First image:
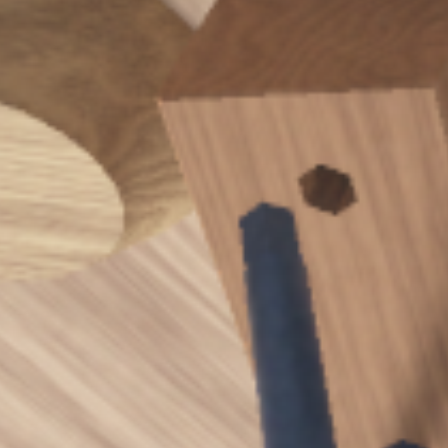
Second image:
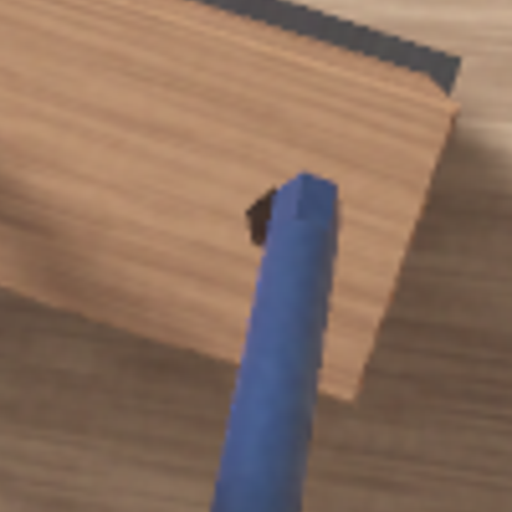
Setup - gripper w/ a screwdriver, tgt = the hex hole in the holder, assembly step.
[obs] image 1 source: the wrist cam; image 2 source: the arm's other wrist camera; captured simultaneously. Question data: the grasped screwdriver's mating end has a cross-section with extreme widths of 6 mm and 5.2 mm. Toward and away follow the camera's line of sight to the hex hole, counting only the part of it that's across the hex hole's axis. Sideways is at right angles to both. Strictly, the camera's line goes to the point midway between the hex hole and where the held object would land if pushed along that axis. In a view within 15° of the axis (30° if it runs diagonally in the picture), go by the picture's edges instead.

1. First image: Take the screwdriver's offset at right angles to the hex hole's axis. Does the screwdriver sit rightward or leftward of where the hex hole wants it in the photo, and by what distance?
Leftward, 3.8 mm
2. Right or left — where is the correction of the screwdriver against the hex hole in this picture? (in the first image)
Right
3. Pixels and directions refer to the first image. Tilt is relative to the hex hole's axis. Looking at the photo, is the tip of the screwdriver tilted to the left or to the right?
To the left.
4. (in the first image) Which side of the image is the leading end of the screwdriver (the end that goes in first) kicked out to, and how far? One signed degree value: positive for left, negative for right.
15.8°
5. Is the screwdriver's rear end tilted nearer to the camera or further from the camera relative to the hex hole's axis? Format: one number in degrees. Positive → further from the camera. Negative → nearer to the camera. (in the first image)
-10.1
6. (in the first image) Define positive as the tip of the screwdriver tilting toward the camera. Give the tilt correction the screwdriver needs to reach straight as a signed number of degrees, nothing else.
10.1
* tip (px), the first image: (268, 224)
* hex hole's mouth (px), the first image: (327, 190)
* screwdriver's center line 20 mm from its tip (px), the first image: (284, 332)
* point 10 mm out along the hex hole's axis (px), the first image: (304, 241)
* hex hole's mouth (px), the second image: (279, 221)
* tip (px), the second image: (309, 200)
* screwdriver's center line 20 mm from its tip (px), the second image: (290, 310)
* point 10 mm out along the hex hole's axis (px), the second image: (283, 239)
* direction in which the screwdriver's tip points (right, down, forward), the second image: [0.22, -0.44, 0.87]
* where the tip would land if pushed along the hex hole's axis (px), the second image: (305, 186)
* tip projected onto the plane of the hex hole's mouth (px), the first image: (289, 182)
